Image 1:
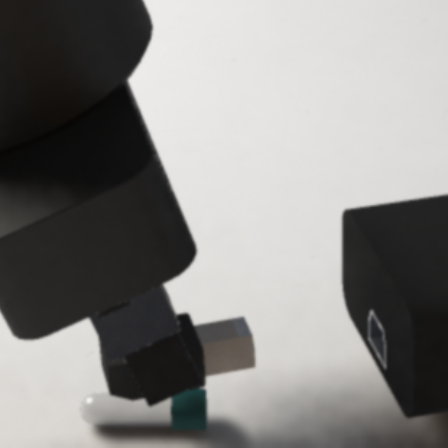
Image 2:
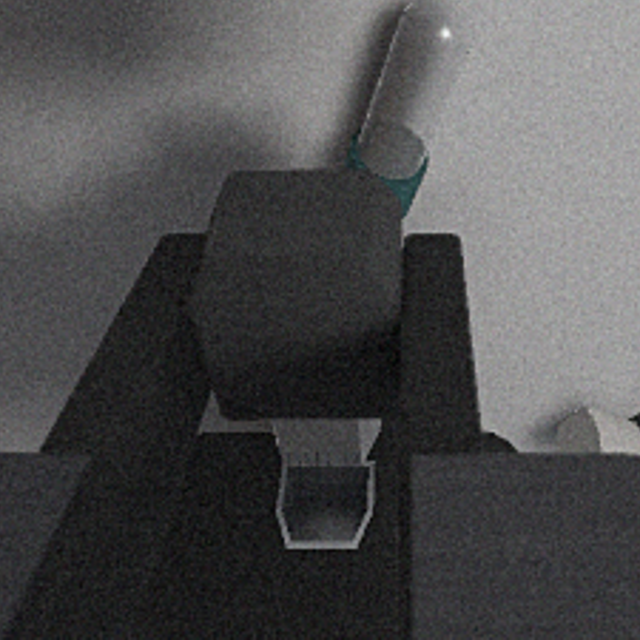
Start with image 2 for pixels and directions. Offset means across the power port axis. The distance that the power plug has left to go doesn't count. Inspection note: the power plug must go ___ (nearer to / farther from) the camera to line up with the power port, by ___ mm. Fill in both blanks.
Farther from, 4.6 mm

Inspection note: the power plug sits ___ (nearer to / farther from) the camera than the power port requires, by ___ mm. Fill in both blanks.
Nearer to, 4.6 mm

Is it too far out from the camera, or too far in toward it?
Too far in toward the camera, 4.6 mm.

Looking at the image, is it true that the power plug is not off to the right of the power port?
No
